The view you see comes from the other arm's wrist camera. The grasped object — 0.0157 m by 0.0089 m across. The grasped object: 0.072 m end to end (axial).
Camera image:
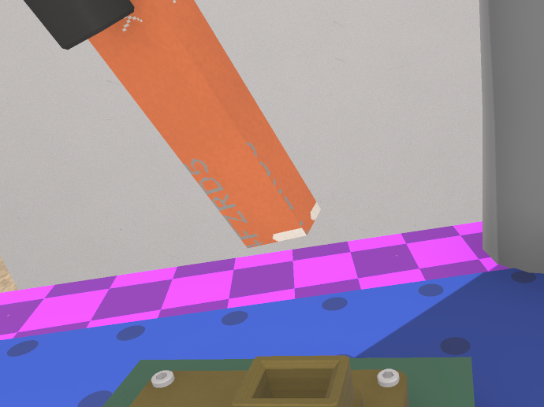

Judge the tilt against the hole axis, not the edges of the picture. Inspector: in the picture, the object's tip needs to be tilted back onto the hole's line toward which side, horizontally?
Left
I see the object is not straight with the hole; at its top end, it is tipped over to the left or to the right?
It is tipped to the left.
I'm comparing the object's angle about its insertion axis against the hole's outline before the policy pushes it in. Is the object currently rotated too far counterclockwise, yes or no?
No.
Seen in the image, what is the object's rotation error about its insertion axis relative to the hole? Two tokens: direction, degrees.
clockwise 12
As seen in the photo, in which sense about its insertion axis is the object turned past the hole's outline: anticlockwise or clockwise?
clockwise
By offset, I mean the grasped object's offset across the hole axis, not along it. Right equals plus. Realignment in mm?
-5 mm
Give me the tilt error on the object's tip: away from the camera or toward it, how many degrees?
Away from the camera, 4°
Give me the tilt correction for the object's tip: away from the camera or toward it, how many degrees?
Toward the camera, 4°
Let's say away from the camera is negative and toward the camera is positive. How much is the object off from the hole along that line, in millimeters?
-1 mm
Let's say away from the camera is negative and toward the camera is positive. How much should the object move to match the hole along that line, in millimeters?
+1 mm
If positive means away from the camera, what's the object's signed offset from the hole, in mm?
+1 mm
